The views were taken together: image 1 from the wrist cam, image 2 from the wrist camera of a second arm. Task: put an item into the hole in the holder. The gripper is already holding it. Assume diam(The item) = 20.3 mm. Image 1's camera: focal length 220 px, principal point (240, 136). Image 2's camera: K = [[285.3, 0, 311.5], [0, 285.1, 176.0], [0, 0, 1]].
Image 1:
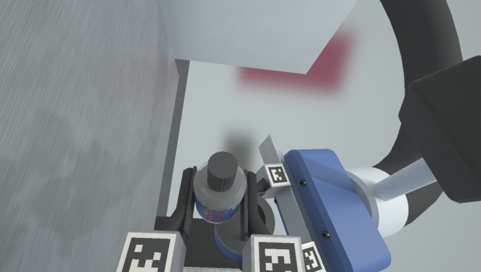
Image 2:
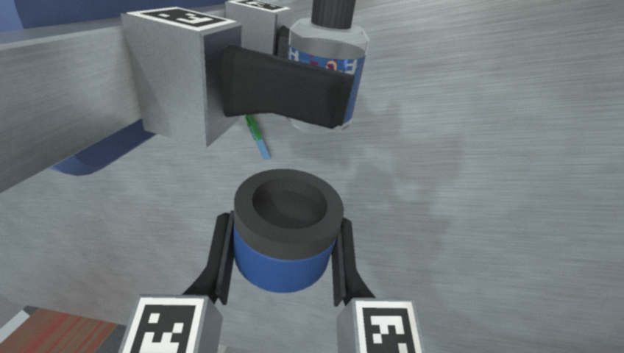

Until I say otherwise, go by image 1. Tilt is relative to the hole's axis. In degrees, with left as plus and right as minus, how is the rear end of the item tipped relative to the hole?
-2°

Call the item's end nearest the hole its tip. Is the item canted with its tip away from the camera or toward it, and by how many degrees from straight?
Tip away from the camera, 2°

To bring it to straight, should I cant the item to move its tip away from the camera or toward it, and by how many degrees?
Tip toward the camera, 2°

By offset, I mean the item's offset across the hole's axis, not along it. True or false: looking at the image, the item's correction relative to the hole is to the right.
True

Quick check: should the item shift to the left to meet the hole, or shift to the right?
It should shift to the right.
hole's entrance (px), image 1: (245, 219)
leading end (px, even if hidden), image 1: (217, 202)
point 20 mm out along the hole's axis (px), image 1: (250, 206)
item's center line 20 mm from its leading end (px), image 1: (219, 186)
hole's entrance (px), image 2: (290, 200)
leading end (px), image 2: (317, 121)
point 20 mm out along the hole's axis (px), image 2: (299, 144)
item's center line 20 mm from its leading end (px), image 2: (326, 53)
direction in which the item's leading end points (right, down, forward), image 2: [-0.12, 0.79, 0.60]
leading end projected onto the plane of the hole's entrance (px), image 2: (307, 173)
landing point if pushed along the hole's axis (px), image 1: (216, 215)
